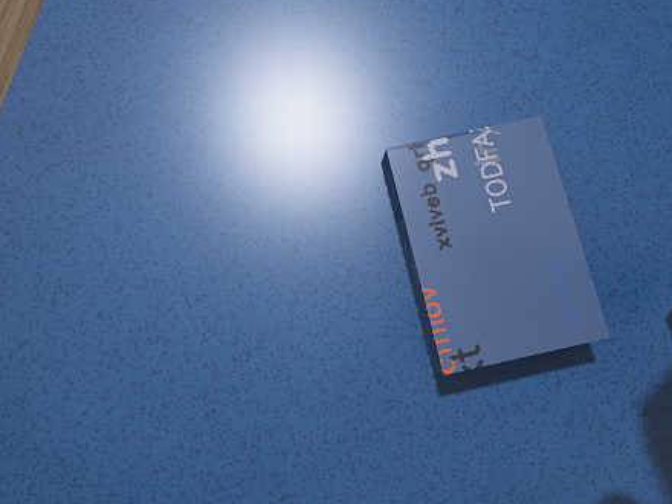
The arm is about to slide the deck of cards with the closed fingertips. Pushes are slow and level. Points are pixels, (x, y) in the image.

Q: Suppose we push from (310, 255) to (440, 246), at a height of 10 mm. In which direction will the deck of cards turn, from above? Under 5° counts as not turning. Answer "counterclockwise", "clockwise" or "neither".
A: neither
